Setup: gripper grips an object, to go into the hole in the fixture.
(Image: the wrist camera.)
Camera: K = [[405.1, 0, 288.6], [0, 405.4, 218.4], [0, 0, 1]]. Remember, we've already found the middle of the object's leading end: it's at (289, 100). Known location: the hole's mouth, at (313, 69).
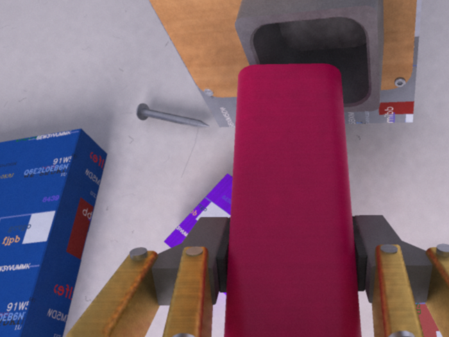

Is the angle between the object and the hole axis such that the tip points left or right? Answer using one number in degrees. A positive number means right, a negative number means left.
-9

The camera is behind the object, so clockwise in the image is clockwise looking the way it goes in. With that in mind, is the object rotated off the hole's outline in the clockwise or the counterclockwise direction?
It's rotated off in the clockwise direction.

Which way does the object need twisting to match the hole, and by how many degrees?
Counterclockwise, 12°

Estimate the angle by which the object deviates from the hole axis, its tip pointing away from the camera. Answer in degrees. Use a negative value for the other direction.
-1

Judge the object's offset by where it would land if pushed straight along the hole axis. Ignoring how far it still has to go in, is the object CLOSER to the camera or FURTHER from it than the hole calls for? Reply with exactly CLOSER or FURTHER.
FURTHER

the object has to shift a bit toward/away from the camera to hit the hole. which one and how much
toward, 8.4 mm

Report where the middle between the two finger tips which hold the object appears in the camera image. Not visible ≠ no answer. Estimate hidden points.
(291, 232)

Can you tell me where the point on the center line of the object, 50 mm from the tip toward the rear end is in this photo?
(291, 219)

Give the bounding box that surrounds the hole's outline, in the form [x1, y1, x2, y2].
[246, 16, 369, 108]

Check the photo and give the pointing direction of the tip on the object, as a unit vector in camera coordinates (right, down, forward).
[-0.01, -0.91, 0.40]

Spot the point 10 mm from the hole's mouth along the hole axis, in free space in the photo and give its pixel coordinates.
(309, 89)

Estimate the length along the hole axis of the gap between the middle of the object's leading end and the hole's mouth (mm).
9.2 mm

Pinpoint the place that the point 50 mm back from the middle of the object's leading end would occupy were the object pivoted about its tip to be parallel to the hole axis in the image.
(267, 216)

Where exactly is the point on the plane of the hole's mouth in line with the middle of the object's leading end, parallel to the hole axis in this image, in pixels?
(293, 82)
